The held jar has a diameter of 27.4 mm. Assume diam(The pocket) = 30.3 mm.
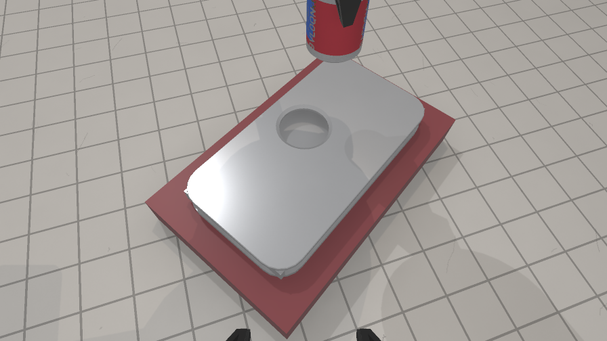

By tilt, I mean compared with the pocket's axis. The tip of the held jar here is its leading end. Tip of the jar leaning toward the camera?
Yes
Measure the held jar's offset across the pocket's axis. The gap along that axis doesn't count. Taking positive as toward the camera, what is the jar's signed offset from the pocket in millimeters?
-11 mm
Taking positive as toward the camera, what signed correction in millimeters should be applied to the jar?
+11 mm
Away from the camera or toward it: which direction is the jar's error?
Away from the camera.
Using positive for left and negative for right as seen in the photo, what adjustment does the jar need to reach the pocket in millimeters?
+12 mm
